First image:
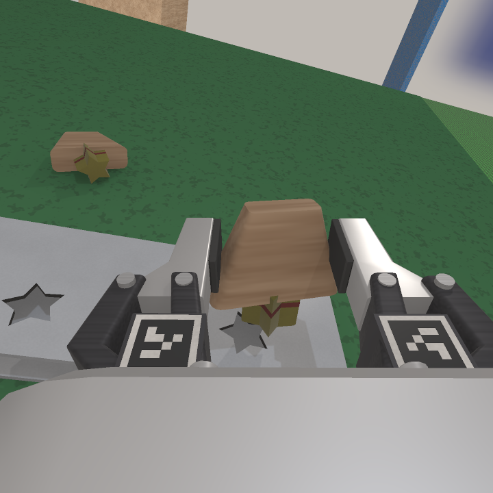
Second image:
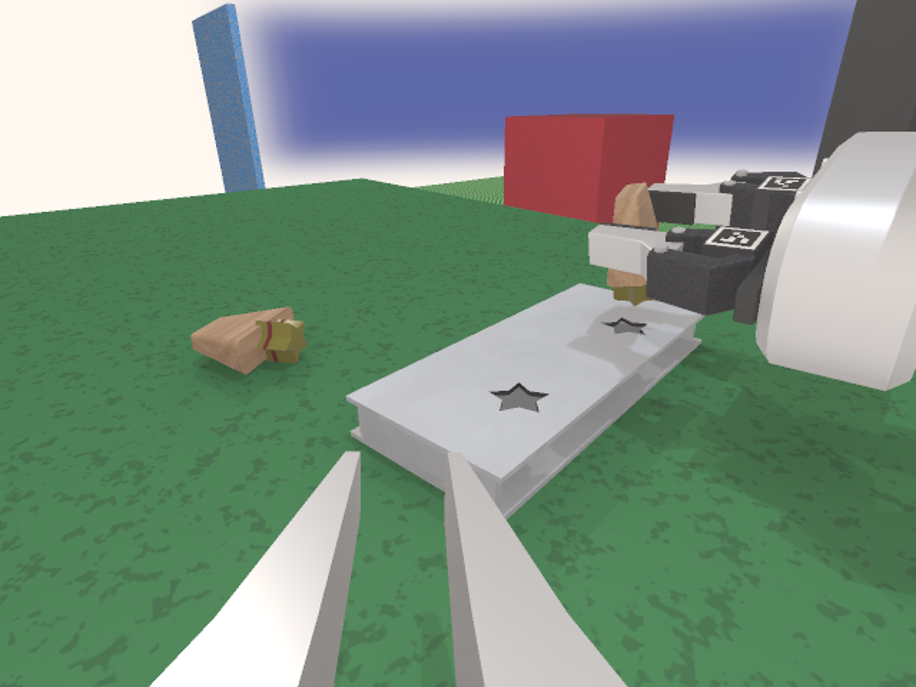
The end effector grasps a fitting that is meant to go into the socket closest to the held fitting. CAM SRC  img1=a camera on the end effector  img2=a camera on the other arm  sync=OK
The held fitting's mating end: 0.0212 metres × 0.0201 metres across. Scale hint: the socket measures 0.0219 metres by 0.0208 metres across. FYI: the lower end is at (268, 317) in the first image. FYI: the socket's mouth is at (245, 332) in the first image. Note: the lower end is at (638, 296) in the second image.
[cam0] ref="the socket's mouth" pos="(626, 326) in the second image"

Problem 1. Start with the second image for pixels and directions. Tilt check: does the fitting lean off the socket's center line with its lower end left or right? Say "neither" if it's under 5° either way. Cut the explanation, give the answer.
Right
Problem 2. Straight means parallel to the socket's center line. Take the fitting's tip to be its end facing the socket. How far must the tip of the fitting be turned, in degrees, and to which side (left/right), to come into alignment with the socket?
10.2 degrees, left
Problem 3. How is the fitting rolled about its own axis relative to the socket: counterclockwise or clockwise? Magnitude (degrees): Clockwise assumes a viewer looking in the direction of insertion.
14.4° counterclockwise
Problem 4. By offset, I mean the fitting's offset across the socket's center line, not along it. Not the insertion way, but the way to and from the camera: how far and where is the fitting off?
5 mm too far from the camera
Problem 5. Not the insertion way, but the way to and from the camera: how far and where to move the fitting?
5 mm closer to the camera
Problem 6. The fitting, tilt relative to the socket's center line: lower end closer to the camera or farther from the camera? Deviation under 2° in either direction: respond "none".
Farther
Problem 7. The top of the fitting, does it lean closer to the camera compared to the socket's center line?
Yes
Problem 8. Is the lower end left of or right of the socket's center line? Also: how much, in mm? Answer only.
4 mm right
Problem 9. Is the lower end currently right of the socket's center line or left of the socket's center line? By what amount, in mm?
4 mm right
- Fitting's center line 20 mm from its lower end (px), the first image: (273, 277)
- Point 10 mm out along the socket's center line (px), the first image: (250, 317)
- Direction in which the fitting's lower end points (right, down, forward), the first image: [-0.07, 0.85, 0.52]
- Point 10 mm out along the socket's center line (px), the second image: (628, 306)
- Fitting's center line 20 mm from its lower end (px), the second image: (635, 255)
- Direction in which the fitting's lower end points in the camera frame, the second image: [0.21, 0.88, 0.42]
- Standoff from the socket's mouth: 13 mm
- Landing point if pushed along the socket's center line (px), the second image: (635, 323)
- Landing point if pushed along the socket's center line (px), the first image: (260, 337)
